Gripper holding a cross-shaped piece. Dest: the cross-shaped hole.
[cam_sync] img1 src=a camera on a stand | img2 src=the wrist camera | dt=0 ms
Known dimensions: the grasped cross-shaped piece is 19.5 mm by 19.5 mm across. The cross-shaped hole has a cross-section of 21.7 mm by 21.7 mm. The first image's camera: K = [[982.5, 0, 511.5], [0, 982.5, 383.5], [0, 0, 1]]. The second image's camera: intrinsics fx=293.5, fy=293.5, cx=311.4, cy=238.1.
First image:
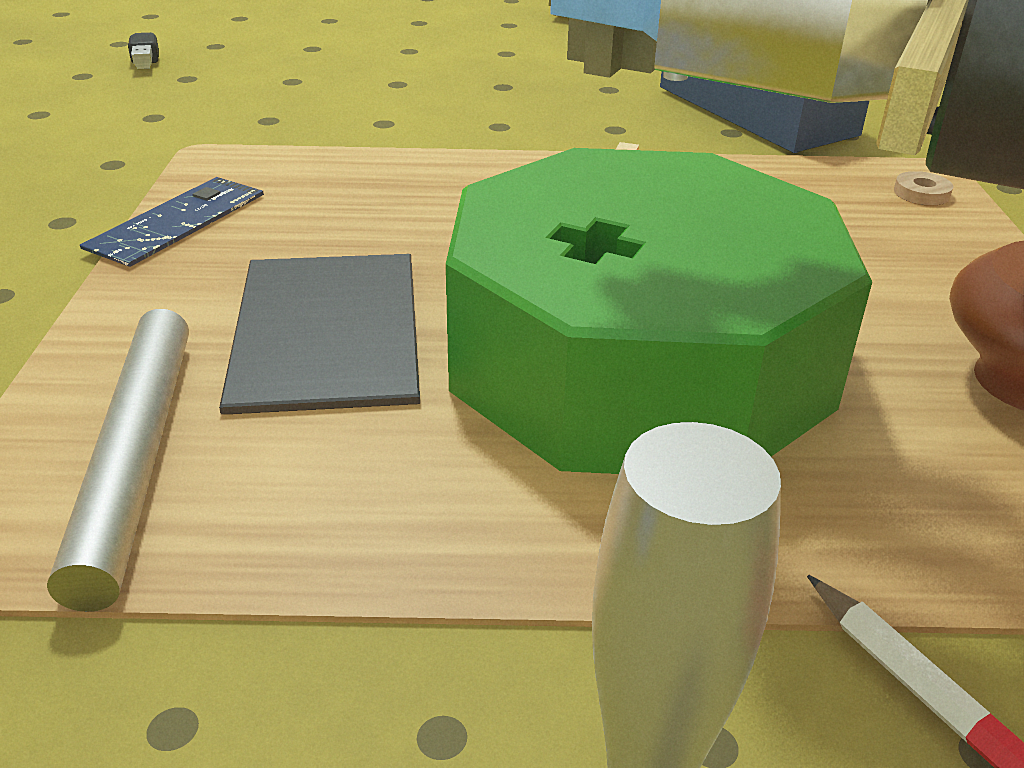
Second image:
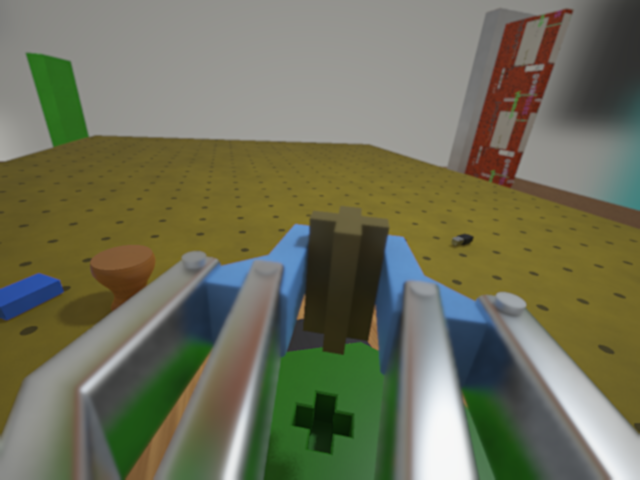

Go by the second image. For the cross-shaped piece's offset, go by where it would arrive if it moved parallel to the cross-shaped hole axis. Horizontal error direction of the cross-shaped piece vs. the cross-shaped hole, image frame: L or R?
R
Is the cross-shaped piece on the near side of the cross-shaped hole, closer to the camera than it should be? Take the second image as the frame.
Yes
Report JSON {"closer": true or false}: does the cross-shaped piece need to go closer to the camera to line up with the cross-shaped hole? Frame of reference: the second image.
{"closer": false}
